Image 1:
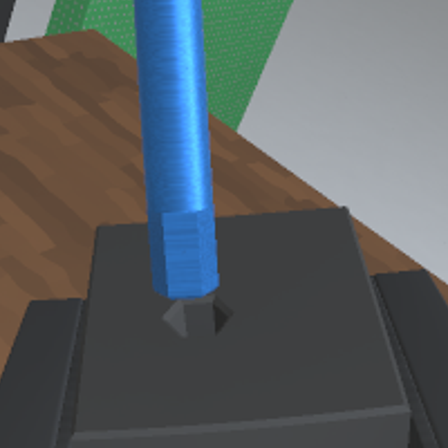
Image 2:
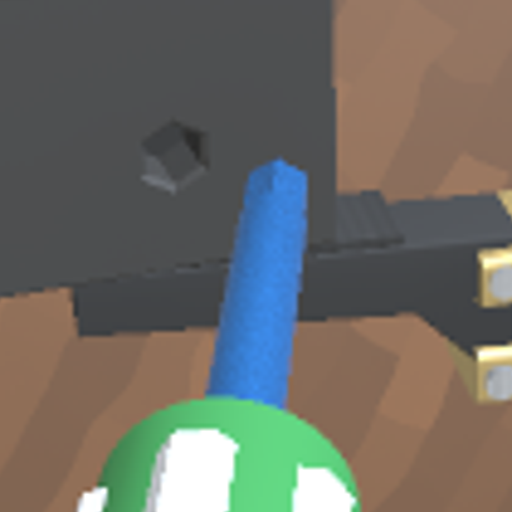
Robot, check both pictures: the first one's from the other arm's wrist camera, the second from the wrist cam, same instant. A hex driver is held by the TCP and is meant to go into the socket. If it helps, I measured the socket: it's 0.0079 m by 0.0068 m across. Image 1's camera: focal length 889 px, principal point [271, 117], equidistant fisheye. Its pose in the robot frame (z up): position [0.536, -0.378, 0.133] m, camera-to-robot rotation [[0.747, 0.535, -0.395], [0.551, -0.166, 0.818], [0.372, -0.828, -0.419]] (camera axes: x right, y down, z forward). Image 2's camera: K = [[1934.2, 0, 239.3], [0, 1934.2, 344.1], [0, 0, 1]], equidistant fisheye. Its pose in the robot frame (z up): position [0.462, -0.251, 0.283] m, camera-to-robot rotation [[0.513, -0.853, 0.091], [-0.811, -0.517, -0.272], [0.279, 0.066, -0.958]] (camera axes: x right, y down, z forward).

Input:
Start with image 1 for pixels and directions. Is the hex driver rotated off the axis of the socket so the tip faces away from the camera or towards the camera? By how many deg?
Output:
21 degrees towards
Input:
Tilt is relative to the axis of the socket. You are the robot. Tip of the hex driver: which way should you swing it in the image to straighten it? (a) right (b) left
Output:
a
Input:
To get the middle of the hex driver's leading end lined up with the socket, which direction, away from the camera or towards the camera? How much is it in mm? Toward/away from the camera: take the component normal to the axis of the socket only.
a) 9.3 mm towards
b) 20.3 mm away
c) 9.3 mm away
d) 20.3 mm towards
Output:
c
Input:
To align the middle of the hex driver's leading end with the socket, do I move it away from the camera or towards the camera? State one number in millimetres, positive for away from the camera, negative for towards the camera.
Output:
9.3
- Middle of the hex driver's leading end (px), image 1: [186, 291]
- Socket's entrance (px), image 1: [197, 315]
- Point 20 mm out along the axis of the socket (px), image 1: [183, 184]
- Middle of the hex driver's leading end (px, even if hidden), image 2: [278, 186]
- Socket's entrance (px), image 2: [174, 156]
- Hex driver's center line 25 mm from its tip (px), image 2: [263, 285]
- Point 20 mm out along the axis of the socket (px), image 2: [220, 226]
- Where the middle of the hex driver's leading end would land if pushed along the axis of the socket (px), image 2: [250, 149]
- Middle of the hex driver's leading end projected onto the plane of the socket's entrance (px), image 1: [194, 363]
